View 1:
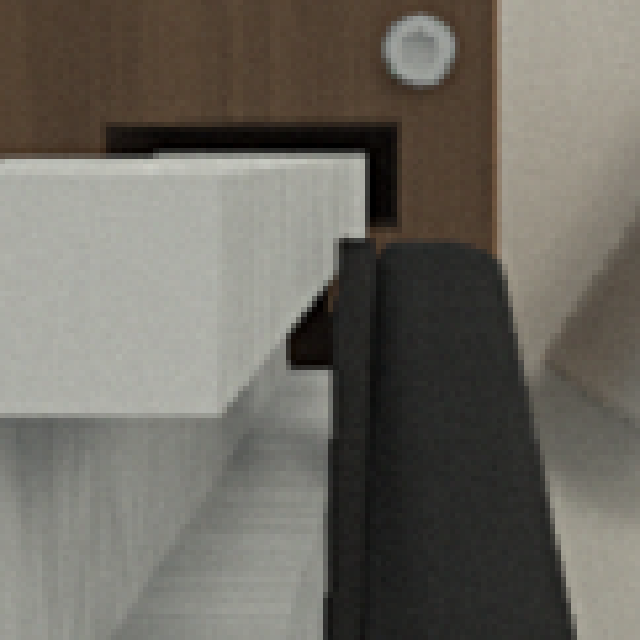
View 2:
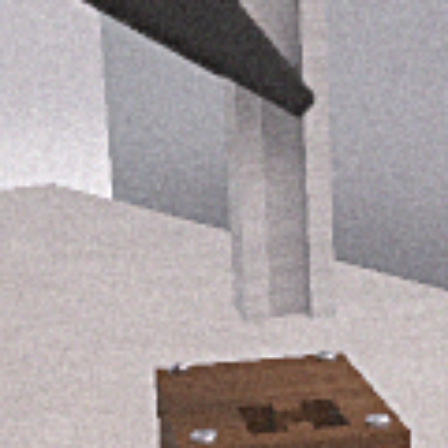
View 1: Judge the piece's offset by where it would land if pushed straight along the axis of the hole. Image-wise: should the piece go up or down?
Up
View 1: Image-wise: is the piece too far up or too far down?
Too far down
